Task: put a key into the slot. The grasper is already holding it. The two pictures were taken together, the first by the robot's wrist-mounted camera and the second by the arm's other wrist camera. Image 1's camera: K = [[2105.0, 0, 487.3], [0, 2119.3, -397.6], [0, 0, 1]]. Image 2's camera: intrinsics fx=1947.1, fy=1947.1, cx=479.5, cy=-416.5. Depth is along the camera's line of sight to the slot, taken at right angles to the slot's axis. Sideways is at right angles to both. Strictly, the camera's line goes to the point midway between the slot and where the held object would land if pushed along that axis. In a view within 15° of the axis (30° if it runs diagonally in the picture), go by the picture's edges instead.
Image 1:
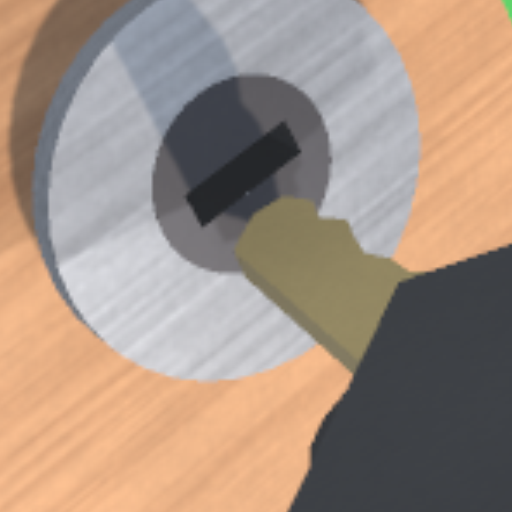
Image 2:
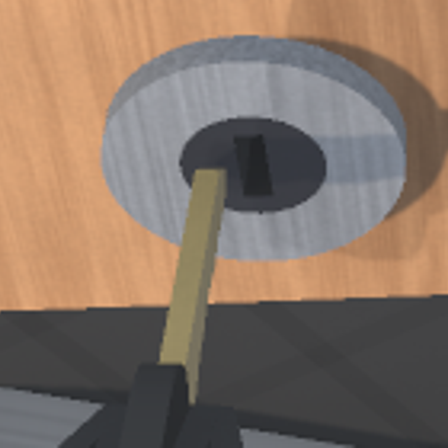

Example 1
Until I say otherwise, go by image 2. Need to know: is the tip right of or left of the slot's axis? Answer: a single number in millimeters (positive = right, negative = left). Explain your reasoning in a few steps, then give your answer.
Tip at (213, 177), slot at (253, 166)
Gap along the axis ≈ 1.2 mm
Pushed straight in, it lands at (214, 167)
Its miss has a component of 38.1 px left
Scale that way ≈ 10.13 px/mm
Offset = 38.1 / 10.13 = 3.8 mm
Final answer: -3.8

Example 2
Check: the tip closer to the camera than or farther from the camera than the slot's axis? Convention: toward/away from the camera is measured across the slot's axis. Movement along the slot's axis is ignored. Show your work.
Image 2: tip at (213, 177), slot at (253, 166)
Image 1: tip at (273, 218), slot at (243, 173)
Let g be the gap along the axis, d the offset away from image 2's camera, and s the offset to the right in image 2
s ≈ -3.8 mm
In image 2 it looks 1.4 mm out along the axis: 0.78 g + 0.62 d + 0.01 s = 1.4
In image 1 it looks 1.8 mm across the axis (down is positive): -0.77 d - 0.64 s = 1.8
Solving: g = 1.2 mm, d = 0.8 mm
Final answer: farther

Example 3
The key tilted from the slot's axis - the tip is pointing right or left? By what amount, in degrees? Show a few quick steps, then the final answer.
Tip at (213, 177)
20 mm back along its center line: (183, 349)
If it were straight, that would be at (189, 358)
The difference has a component of 7.6 px left
At about 11.17 px/mm, that's 7.6 / 11.17 = 0.7 mm
Its tail end leans asin(0.7 / 20) = 2° that way, so its tip points right
Final answer: 2° right

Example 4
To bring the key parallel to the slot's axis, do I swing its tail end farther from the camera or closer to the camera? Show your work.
Tip at (213, 177)
20 mm back along its center line: (183, 349)
If it were straight, that would be at (189, 358)
The difference has a component of 8.5 px closer to the camera
At about 6.65 px/mm, that's 8.5 / 6.65 = 1.3 mm
Its tail end leans asin(1.3 / 20) = 4° that way, so its tip points farther from the camera
Final answer: farther

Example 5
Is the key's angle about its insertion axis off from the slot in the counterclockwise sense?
No.

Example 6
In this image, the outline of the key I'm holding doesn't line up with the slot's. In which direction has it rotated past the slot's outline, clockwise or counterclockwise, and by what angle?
Clockwise, 4°.
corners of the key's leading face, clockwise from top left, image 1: (253, 214), (282, 196), (294, 222), (264, 241)
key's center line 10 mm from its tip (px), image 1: (329, 263)
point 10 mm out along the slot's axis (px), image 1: (304, 207)
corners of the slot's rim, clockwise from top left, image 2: (232, 135), (263, 134), (273, 195), (244, 196)
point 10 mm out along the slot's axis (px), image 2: (244, 251)
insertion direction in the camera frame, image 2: [-0.01, -0.57, 0.82]
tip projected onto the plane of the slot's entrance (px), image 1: (266, 214)

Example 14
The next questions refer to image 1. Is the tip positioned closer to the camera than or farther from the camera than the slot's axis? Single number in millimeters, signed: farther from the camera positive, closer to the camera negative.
3.4

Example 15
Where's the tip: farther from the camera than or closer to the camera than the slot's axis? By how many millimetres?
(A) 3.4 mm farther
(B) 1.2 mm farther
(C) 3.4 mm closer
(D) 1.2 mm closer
A

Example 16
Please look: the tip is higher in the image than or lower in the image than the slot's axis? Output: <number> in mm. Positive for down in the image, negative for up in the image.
1.7

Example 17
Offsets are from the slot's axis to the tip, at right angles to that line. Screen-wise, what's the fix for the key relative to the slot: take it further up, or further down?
Take it further up on the screen.

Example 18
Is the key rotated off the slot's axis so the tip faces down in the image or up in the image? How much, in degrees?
4° up

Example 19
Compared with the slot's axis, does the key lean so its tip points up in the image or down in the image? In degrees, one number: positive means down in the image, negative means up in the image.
-4
